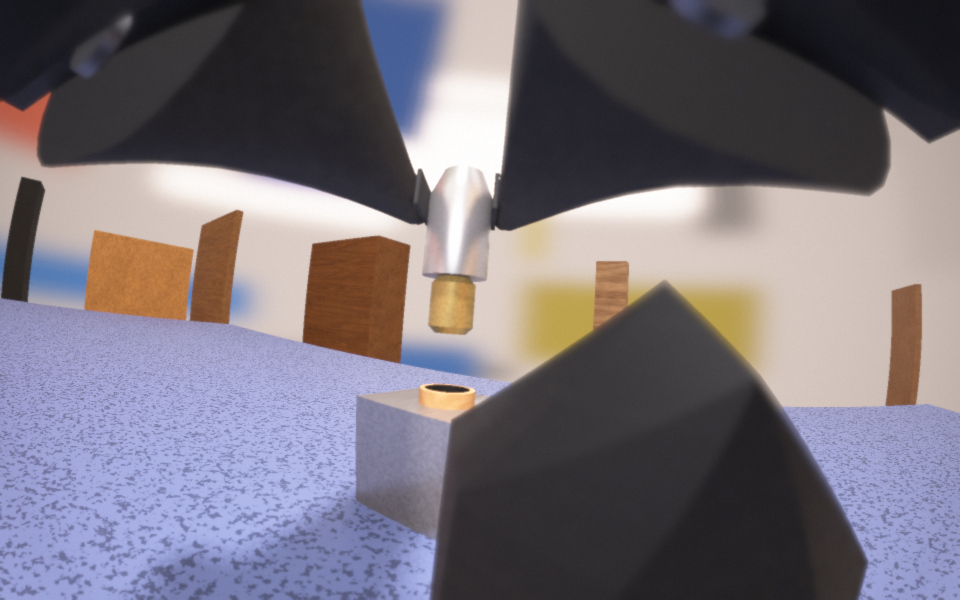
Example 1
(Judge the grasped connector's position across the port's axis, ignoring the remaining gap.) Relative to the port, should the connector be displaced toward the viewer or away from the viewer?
Away from the viewer
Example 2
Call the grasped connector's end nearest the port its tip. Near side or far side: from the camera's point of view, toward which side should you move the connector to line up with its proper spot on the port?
Far side
